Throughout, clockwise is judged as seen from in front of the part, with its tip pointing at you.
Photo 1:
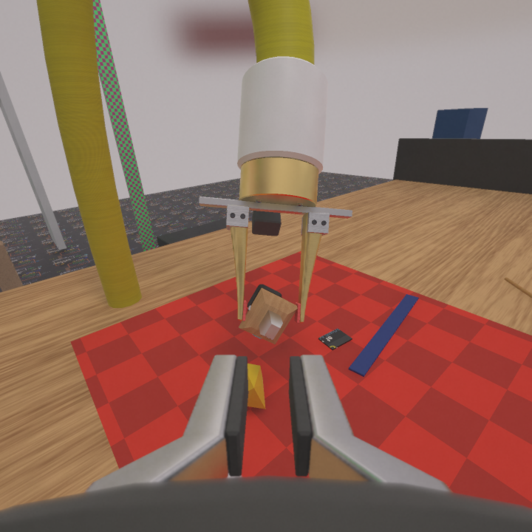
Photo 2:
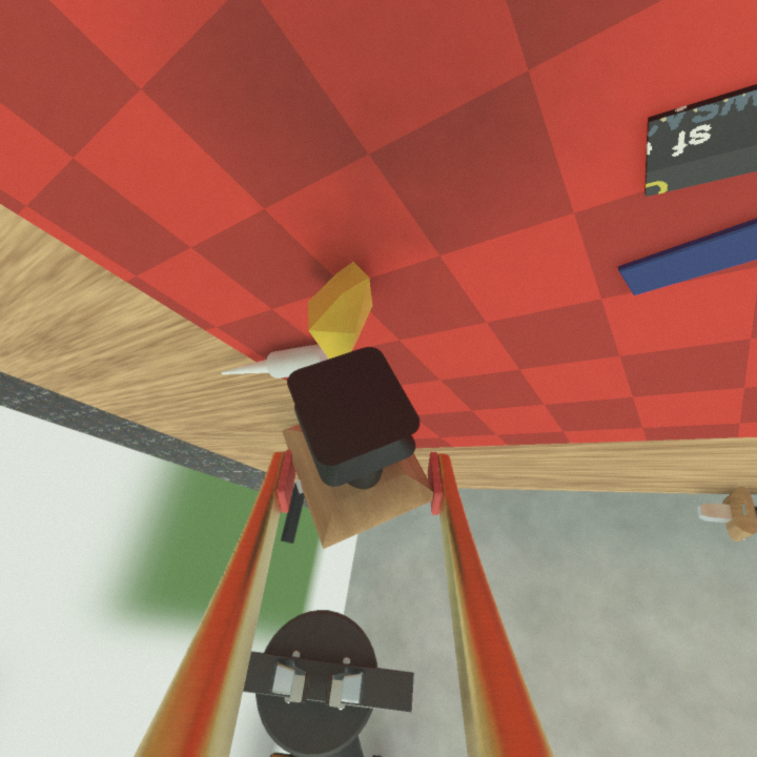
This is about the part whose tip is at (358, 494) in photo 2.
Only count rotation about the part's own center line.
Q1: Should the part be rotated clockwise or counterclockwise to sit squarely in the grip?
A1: counterclockwise

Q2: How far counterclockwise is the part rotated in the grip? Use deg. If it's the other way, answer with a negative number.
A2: -25
